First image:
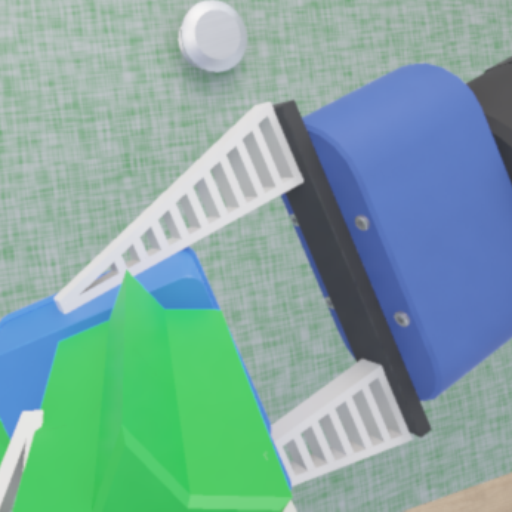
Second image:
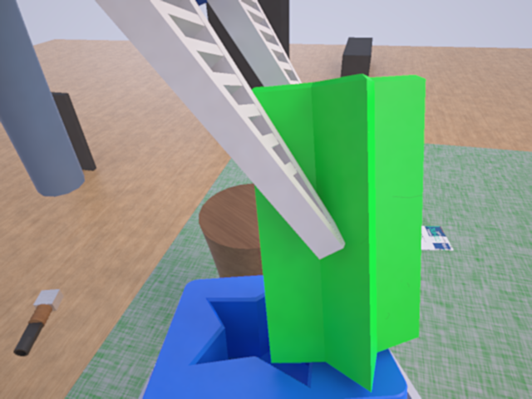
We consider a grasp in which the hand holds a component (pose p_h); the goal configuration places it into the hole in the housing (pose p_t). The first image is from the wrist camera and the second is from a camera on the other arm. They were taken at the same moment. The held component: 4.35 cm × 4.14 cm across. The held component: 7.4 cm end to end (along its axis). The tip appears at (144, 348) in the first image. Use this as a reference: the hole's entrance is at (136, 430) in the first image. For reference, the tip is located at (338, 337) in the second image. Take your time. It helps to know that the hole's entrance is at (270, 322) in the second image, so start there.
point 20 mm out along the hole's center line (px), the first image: (138, 475)
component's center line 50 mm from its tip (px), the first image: (150, 468)
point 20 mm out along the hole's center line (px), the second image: (267, 268)
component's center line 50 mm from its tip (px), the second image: (332, 176)
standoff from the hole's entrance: 1.1 mm
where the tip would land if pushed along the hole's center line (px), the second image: (338, 340)
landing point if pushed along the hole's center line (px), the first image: (144, 347)
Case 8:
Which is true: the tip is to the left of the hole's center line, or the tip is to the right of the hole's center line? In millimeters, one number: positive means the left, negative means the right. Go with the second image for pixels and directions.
-21.6
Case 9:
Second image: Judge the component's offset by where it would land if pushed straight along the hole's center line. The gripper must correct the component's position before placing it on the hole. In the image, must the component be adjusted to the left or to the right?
To the left
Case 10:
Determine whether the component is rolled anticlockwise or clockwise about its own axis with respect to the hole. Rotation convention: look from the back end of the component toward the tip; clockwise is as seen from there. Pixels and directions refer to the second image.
clockwise
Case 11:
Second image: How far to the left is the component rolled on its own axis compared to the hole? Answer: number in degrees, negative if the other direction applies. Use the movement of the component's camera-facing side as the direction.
11
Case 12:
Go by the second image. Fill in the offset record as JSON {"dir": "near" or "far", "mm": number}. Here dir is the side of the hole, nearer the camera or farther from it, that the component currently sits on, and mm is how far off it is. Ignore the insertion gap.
{"dir": "near", "mm": 9.1}
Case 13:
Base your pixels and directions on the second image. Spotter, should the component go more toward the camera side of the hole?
No
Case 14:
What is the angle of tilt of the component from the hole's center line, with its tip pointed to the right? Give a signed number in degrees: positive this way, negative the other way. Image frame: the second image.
2
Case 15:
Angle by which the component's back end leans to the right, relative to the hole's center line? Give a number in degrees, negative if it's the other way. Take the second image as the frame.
-2
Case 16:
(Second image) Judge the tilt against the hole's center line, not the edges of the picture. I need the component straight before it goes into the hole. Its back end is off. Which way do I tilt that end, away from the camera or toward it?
Toward the camera.
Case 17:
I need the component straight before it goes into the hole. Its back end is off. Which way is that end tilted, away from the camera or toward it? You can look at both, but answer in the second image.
Away from the camera.
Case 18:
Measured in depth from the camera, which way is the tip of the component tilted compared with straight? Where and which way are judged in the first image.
Toward the camera
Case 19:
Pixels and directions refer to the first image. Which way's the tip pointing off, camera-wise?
Toward the camera.
